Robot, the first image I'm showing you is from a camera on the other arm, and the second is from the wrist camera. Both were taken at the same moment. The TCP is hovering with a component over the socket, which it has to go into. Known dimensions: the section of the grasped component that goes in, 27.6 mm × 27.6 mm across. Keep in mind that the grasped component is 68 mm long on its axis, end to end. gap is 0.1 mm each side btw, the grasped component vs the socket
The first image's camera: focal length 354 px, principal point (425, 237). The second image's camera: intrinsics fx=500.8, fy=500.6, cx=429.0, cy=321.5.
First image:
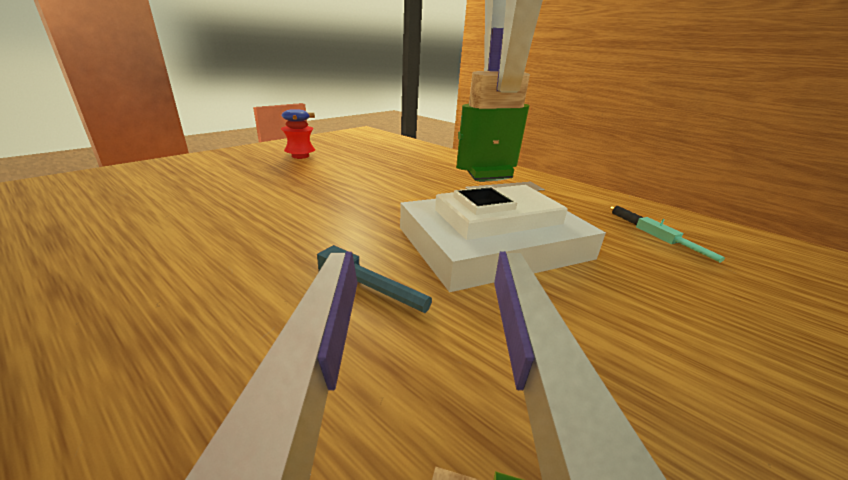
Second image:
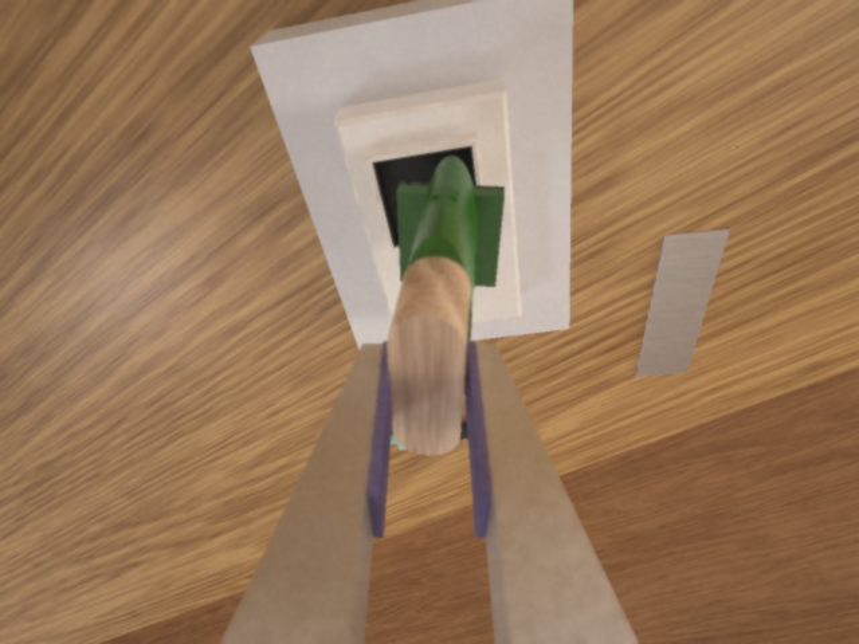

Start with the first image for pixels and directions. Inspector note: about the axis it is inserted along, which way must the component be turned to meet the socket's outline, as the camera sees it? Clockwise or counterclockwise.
counterclockwise
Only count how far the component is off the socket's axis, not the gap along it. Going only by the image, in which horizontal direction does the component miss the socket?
Leftward
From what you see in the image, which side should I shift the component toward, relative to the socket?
The right
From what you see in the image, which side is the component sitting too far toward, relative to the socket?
The left
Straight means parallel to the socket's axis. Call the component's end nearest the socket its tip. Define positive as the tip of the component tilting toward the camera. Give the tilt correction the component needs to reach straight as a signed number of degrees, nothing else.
6
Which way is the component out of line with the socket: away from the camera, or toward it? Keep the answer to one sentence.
It is out of line away from the camera.
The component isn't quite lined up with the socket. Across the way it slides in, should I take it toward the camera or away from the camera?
toward
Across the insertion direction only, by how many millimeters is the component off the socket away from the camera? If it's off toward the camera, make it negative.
+6 mm
